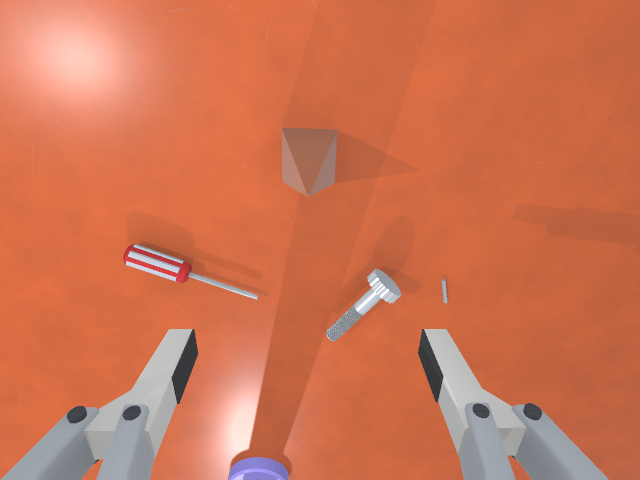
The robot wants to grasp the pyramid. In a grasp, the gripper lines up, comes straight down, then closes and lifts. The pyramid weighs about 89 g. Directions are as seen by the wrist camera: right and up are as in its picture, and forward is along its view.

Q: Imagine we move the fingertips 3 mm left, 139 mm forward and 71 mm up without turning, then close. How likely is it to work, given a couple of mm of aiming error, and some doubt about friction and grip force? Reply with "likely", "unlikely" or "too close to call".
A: too close to call
